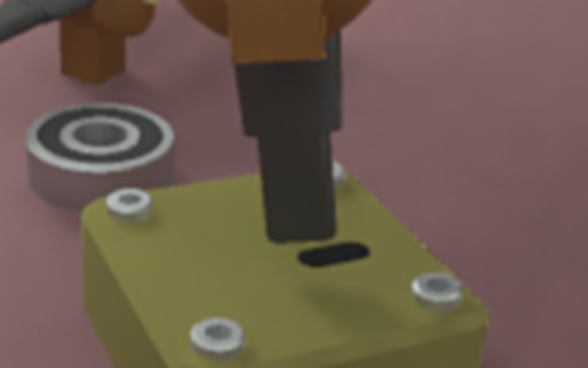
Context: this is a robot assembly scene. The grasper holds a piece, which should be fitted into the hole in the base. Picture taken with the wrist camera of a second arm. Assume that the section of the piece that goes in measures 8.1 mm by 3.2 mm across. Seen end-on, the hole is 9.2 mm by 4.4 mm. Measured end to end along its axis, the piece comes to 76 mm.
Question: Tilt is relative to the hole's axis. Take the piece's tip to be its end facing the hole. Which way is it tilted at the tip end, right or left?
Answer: right

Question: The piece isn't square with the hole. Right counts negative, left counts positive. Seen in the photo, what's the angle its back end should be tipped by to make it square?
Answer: -8°

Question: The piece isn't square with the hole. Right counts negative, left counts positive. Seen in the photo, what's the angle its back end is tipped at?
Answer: 8°

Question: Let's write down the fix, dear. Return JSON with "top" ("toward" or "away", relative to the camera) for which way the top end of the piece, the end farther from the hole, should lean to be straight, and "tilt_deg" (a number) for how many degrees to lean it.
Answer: {"top": "toward", "tilt_deg": 2}

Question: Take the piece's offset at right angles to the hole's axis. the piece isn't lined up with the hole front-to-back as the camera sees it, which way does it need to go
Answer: back, away from the camera

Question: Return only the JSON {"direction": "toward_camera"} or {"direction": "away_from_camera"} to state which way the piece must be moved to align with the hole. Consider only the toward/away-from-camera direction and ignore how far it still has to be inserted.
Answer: {"direction": "away_from_camera"}

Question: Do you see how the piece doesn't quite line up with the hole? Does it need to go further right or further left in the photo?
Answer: It needs to go further right.

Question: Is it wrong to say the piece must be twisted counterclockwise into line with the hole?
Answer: No

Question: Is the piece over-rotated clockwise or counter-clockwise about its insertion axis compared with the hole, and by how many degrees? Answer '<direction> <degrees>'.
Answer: clockwise 26

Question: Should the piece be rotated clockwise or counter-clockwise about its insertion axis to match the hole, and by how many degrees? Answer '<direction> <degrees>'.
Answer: counter-clockwise 26
